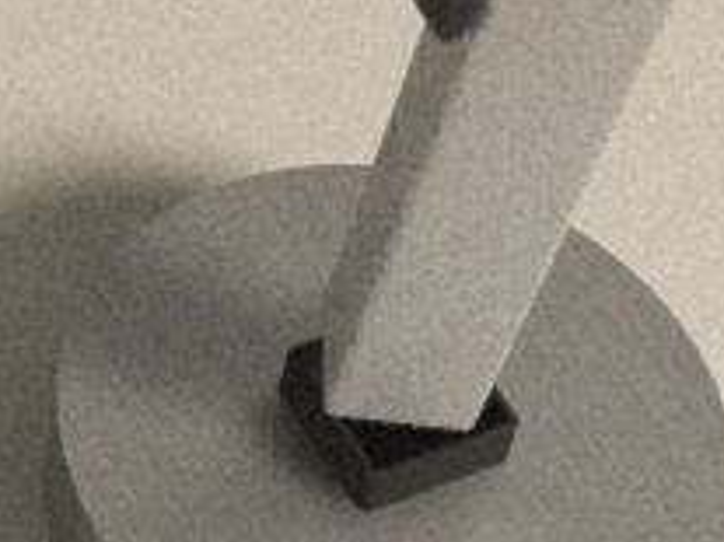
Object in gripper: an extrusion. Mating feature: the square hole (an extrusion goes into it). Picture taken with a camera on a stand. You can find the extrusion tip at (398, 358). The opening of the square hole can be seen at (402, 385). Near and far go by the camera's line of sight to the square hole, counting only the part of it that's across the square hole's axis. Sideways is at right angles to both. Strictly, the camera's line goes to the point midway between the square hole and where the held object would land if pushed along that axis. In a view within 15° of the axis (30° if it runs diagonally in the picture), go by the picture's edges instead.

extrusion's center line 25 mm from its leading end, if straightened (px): (433, 242)
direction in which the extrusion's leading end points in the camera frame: [-0.02, 0.56, 0.83]

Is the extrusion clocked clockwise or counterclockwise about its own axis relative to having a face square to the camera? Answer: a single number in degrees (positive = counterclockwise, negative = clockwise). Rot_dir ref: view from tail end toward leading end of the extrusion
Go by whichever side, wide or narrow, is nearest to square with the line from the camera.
19

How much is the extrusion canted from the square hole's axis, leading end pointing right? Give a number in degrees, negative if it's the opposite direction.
-3

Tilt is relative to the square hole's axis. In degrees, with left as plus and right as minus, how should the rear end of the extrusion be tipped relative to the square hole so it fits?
+3°

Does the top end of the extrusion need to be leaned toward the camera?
No

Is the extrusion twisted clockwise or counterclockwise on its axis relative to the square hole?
clockwise
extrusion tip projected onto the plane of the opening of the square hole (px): (387, 393)

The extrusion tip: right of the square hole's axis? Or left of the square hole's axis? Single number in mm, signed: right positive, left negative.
-1.6

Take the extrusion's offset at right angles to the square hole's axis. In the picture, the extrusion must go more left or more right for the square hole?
More right
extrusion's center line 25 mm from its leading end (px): (440, 257)

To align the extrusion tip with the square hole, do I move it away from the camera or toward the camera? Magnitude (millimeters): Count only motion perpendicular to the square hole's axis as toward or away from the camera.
2.0 mm away
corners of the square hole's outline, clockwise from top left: (295, 352), (428, 305), (512, 420), (375, 470)
